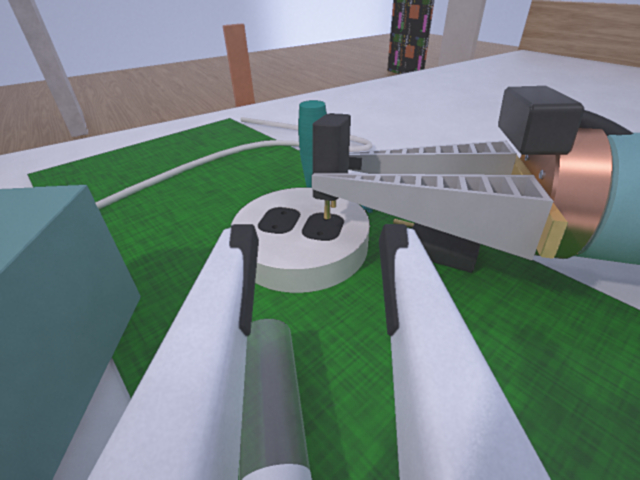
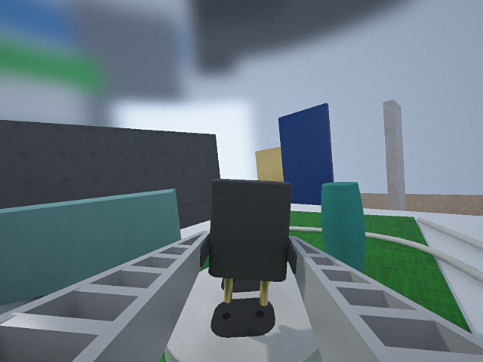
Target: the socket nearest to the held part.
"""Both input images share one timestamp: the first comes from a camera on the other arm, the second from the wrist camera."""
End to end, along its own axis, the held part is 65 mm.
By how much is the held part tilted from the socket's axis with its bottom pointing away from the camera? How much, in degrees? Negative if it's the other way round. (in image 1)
-8
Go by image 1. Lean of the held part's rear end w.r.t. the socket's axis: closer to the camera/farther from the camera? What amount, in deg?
Farther, 8°
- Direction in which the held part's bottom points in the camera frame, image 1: [-0.01, 0.87, 0.49]
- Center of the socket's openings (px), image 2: (243, 315)
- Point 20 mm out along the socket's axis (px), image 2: (239, 281)
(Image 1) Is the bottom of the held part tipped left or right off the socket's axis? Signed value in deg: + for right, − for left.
-2
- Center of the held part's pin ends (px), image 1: (330, 212)
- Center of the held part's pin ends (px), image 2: (245, 302)
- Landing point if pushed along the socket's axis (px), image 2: (247, 321)
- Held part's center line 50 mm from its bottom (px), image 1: (332, 143)
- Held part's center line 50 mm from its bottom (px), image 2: (250, 210)
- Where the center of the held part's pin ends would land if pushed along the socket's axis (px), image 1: (330, 224)
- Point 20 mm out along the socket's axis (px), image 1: (322, 202)
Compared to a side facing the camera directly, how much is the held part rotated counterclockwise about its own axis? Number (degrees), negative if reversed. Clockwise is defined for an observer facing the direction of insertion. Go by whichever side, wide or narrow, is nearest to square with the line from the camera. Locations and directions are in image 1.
-13
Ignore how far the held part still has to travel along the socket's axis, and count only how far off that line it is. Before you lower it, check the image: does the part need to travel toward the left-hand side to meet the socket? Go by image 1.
Yes
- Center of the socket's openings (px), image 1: (323, 225)
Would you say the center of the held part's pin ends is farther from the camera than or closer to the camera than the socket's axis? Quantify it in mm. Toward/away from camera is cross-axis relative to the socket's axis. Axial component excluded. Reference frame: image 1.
Farther, 1.3 mm
